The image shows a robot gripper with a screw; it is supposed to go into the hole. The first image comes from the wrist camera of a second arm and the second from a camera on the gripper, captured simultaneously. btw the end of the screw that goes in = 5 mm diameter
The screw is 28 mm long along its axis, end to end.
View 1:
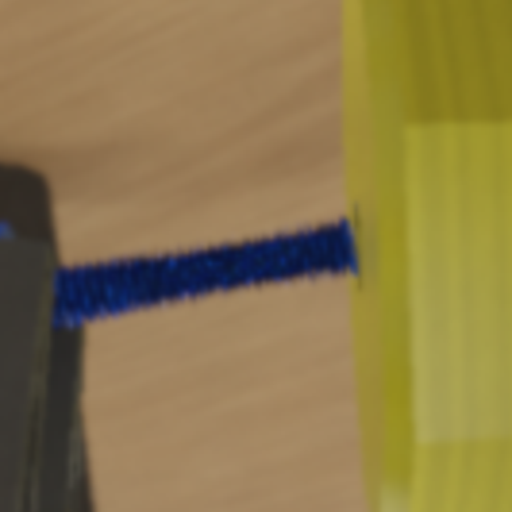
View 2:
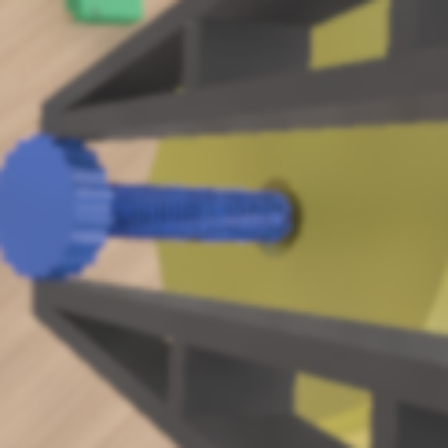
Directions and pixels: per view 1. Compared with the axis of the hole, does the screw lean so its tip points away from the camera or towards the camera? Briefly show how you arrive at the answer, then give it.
If it were straight, the screw would be seen about 87° from end-on
It's seen about 85° from end-on
Its rear end leans 87 - 85 = 2° towards the camera, so its tip points away from the camera
Final answer: away
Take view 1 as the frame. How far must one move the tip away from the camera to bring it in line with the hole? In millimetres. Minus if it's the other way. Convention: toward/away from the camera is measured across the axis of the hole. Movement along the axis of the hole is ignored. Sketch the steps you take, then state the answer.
View 1: tip at (352, 245), hole at (358, 245)
View 2: tip at (272, 217), hole at (276, 217)
Let g be the gap along the axis, d the offset away from view 1's camera, and s the offset downward in view 1
s ≈ 0.0 mm
In view 1 it looks 0.4 mm out along the axis: 1.0 g + 0.05 d = 0.4
In view 2 it looks 0.0 mm across the axis (down is positive): 0.96 d + 0.28 s = 0.0
Solving: g = 0.4 mm, d = 0.0 mm
Final answer: 0.0
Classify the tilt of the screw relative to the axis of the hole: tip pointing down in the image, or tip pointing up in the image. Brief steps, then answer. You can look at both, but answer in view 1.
Tip at (352, 245)
20 mm back along its center line: (85, 292)
If it were straight, that would be at (82, 257)
The difference has a component of 34.7 px down in the image
At about 13.44 px/mm, that's 34.7 / 13.44 = 2.6 mm
Its rear end leans asin(2.6 / 20) = 7° that way, so its tip points up in the image
Final answer: up
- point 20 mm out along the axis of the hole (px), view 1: (88, 257)
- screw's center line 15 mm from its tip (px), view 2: (152, 212)
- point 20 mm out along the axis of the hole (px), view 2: (94, 209)
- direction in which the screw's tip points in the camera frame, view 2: [0.82, 0.04, 0.57]
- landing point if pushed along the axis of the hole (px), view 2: (276, 217)
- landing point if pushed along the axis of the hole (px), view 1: (358, 245)
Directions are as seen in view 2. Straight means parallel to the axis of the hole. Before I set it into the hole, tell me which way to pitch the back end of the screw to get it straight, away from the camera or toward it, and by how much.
Away from the camera by 8°
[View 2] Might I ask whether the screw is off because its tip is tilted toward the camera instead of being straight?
No
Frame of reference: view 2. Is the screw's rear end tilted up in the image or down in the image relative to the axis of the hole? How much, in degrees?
0 degrees
